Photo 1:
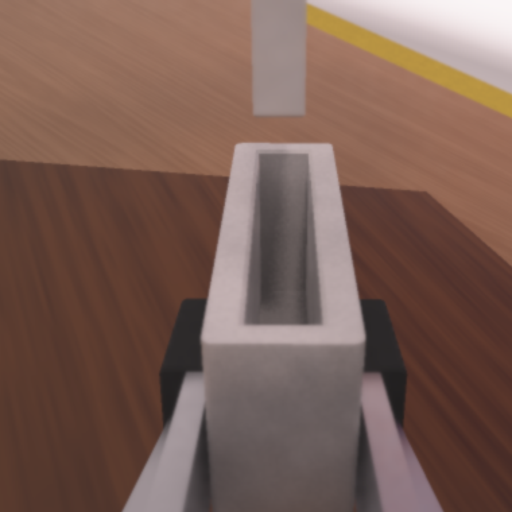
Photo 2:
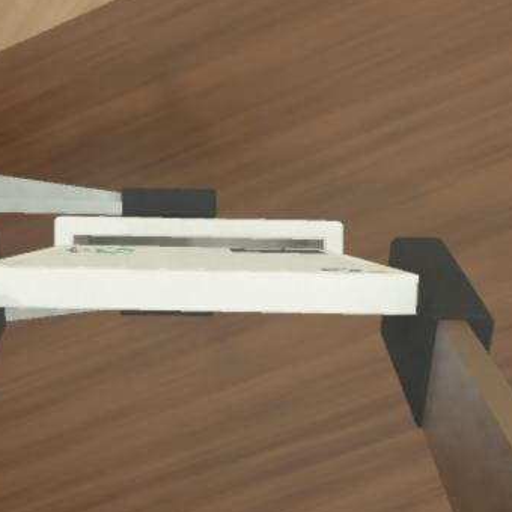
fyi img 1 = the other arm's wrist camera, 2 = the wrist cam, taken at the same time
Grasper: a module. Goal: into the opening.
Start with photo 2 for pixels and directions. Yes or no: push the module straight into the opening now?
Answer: Yes. It's lined up and straight, so slide it straight in.

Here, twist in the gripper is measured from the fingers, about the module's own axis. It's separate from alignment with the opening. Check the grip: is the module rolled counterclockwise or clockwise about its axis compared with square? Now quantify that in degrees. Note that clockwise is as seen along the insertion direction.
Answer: 0°
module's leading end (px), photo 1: (280, 56)
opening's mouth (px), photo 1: (283, 216)
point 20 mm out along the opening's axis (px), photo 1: (283, 100)
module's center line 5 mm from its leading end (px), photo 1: (280, 22)
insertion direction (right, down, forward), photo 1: [0.00, 0.86, 0.51]
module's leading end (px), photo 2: (194, 258)
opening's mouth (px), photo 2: (198, 255)
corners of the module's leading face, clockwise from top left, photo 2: (62, 244), (326, 249), (326, 273), (62, 268)
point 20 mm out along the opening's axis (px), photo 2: (198, 259)
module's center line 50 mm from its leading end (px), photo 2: (194, 272)
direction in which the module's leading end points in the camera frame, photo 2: [0.00, -0.05, 1.00]
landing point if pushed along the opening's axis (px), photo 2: (194, 253)
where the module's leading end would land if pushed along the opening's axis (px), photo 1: (280, 219)
